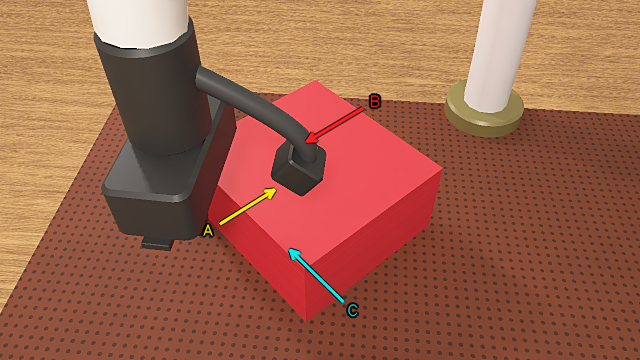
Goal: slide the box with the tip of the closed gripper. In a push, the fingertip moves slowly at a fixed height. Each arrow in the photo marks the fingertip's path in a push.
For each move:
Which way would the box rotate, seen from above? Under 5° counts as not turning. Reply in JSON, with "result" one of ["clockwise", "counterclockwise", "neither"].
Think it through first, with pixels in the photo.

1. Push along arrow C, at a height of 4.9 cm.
Center of mass: (311, 189)
Path: (342, 301) to (290, 250)
Looking along the push, its line passes 6.3 cm left of the center of mass.
Pushing on the left turns it clockwise.
Answer: {"result": "clockwise"}
